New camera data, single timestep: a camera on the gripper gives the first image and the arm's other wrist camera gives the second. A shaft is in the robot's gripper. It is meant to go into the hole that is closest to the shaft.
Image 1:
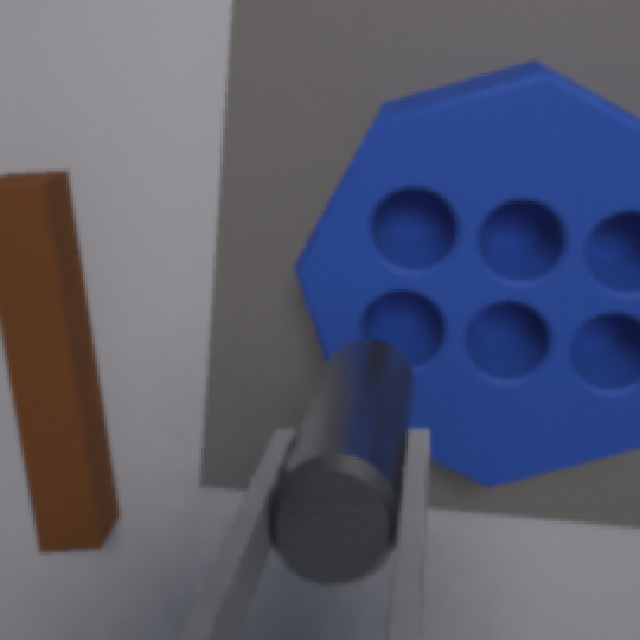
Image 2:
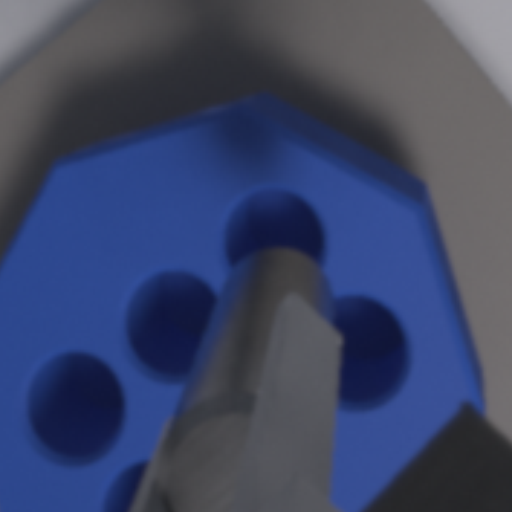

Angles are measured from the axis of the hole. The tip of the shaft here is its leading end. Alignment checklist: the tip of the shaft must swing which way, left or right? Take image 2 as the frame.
right
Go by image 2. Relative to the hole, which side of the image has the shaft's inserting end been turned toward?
Left
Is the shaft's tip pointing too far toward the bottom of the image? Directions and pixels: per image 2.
No
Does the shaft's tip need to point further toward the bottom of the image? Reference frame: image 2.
Yes
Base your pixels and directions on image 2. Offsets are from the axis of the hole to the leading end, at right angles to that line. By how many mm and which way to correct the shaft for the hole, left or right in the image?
9.4 mm left
